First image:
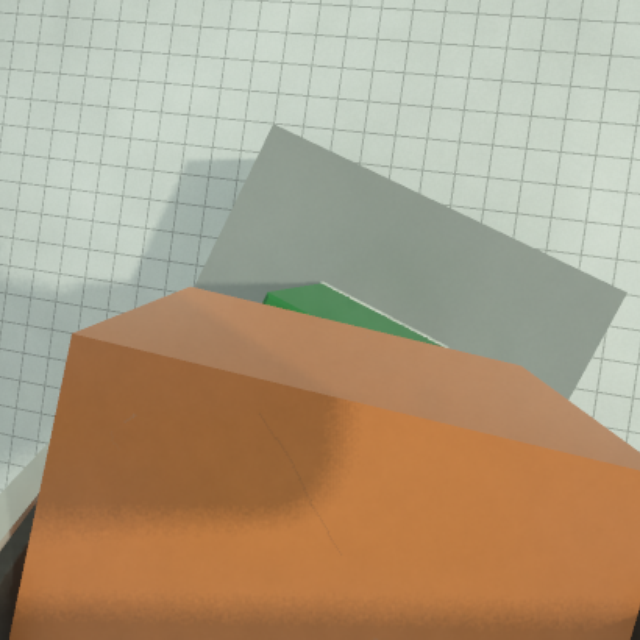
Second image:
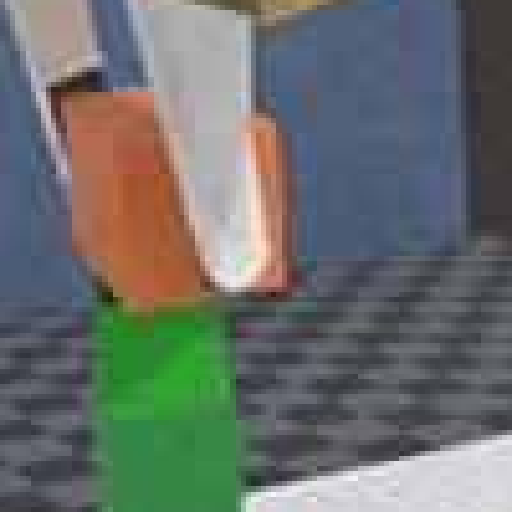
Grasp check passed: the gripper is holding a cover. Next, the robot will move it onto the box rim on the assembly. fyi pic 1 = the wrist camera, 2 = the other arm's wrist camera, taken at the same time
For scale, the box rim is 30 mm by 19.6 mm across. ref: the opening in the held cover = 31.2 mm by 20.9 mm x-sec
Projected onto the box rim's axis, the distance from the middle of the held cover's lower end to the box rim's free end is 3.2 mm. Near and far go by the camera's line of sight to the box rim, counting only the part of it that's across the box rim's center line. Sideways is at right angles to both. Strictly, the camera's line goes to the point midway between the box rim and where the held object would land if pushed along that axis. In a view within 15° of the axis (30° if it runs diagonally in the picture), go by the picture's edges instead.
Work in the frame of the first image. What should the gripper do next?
Tilt the cover's tail end 9° left, pivoting on its leading end. Roll it 13° clockwise, as seen from its tail end. Shift the cover 0.8 mm left and 3.7 mm to the far side. Then guide it straight on.
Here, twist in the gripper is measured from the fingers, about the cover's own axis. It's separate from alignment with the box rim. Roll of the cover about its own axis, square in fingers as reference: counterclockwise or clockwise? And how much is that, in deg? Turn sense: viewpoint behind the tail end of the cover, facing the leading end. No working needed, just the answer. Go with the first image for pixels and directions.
clockwise, 13°
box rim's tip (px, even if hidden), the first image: x=311, y=455
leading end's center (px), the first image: x=327, y=439
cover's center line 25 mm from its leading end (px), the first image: x=321, y=599
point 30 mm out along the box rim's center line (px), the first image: x=220, y=630
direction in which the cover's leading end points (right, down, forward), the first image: [0.03, -0.07, 1.00]
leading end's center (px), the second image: x=173, y=263
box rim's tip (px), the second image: x=152, y=283
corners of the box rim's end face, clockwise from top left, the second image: x=92, y=269, x=204, y=260, x=219, y=297, x=93, y=307
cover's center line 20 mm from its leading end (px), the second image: x=165, y=146
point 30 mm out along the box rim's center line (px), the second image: x=138, y=102
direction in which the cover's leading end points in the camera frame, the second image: [0.08, 0.94, 0.33]
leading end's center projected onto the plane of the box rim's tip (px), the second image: x=174, y=282
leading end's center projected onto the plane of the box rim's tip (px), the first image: x=331, y=430
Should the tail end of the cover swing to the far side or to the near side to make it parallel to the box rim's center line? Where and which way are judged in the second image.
far side
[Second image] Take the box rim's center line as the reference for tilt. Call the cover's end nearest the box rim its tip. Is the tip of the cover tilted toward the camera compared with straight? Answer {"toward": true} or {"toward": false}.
{"toward": false}
